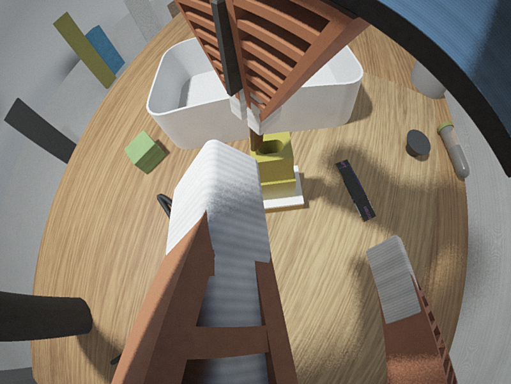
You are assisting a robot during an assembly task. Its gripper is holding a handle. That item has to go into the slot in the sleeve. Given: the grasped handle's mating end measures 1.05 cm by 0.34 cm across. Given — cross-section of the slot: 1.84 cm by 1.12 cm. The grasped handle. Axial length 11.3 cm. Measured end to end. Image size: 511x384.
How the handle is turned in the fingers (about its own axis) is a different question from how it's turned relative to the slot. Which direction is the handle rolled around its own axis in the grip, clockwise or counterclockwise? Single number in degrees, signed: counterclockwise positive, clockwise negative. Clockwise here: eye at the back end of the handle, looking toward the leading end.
0
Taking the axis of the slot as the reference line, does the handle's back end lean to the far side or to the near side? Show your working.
If it were straight, the handle would be seen about 33° from end-on
It's seen about 24° from end-on
Its back end leans 33 - 24 = 9° to the near side, so its leading end points to the far side
=> near side
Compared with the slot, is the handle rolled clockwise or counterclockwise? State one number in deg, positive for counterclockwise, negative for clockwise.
40
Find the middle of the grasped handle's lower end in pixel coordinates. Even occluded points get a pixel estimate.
[256, 148]
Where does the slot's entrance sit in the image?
[270, 146]
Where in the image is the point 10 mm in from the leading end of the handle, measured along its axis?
[256, 142]
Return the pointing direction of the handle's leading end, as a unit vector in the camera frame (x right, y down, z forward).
[0.00, 0.21, 0.98]
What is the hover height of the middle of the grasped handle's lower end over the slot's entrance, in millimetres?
2.4 mm
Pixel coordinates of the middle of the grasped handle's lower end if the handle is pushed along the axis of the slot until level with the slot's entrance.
[257, 150]
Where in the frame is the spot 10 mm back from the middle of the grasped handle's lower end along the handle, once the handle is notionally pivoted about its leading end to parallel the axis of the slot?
[254, 140]
